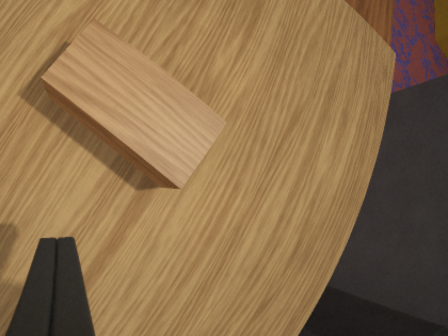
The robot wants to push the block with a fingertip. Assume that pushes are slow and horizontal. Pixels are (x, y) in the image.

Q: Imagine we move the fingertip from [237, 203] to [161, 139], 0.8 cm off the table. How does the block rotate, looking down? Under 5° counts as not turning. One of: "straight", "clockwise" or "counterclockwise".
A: straight
